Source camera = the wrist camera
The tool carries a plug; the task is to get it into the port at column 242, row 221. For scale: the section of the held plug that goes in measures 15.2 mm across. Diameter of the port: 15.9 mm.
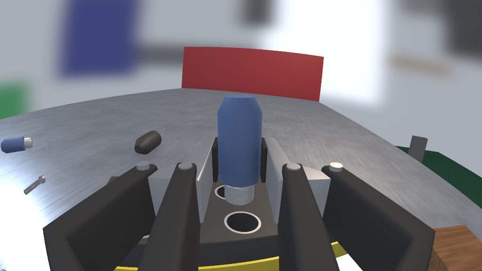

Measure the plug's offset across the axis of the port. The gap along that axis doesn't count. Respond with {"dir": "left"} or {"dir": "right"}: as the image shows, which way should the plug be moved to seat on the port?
{"dir": "right"}
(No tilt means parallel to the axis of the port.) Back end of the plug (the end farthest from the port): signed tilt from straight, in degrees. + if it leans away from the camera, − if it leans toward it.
-2°
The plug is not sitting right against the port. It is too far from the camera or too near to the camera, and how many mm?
Too far from the camera, by 11 mm.
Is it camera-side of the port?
No.
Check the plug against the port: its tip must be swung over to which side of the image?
Left
